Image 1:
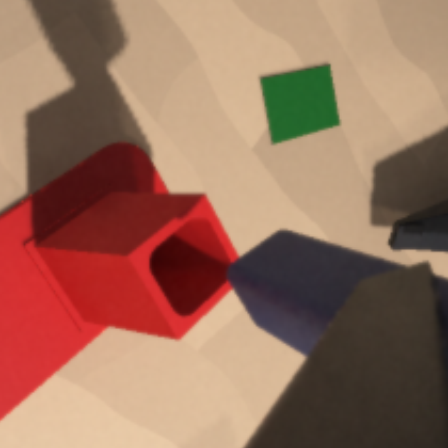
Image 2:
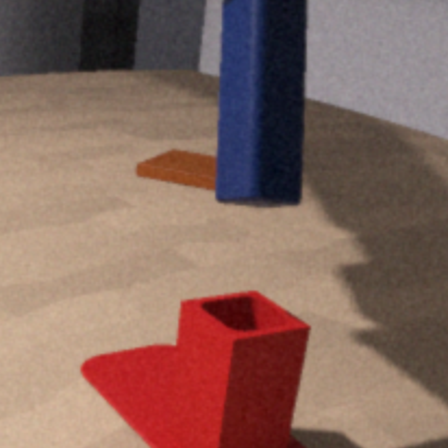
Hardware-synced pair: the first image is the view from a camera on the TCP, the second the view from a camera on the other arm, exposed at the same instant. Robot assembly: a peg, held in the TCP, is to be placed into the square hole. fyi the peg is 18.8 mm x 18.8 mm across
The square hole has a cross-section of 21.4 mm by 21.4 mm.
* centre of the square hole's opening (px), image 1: (192, 265)
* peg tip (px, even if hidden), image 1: (273, 278)
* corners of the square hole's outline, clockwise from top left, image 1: (142, 258), (202, 208), (237, 272), (181, 324)
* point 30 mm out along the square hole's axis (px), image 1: (270, 273)
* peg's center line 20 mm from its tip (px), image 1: (308, 294)
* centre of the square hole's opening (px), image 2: (245, 313)
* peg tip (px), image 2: (258, 204)
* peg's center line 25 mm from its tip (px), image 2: (261, 115)
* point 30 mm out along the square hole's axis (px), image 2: (260, 213)
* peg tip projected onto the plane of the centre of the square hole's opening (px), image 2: (242, 311)
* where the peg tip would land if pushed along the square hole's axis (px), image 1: (188, 269)
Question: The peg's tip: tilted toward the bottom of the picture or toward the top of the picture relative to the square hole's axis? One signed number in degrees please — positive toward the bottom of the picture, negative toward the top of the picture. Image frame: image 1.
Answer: -7.3
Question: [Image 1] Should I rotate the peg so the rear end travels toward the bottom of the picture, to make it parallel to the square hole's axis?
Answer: no
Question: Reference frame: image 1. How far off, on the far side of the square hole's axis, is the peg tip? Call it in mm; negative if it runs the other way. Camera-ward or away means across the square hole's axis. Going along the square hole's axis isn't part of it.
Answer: -1.0
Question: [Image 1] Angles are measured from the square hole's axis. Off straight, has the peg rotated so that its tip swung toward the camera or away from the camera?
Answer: Away from the camera
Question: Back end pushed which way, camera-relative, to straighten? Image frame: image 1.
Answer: Away from the camera.
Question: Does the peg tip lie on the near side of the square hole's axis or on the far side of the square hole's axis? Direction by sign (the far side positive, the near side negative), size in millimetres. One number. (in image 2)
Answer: 1.0
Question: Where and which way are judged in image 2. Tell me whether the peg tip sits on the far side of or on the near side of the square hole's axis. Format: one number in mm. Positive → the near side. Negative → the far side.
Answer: -1.0
